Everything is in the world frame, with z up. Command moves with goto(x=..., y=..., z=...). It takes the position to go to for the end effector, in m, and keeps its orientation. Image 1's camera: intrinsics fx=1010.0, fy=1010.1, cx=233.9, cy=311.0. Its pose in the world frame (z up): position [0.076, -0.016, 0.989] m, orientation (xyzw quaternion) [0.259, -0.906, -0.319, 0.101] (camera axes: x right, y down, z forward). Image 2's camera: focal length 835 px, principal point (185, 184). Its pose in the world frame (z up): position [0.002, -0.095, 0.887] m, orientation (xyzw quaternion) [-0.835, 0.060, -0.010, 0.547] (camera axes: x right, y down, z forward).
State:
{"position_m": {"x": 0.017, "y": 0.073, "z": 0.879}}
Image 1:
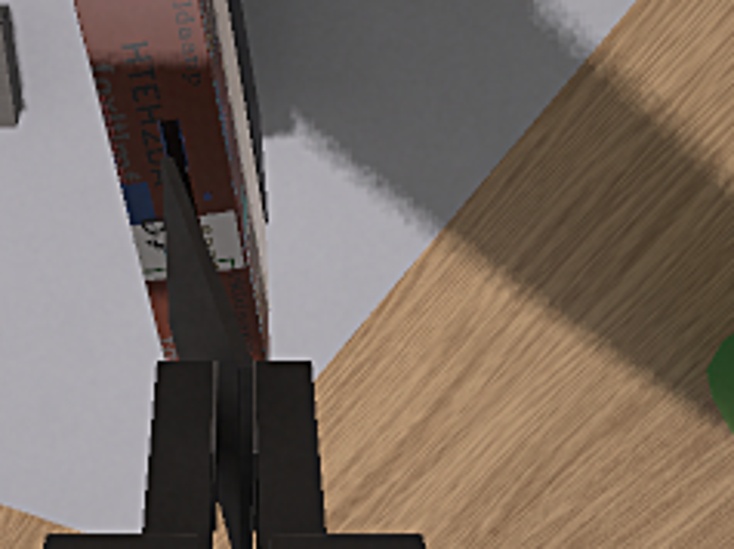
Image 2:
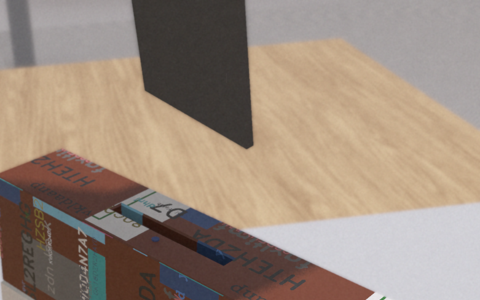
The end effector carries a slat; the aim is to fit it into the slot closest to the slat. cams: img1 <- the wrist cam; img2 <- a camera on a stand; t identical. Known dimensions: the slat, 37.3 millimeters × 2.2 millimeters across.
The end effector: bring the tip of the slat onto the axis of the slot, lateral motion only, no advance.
goto(x=0.012, y=0.078, z=0.880)
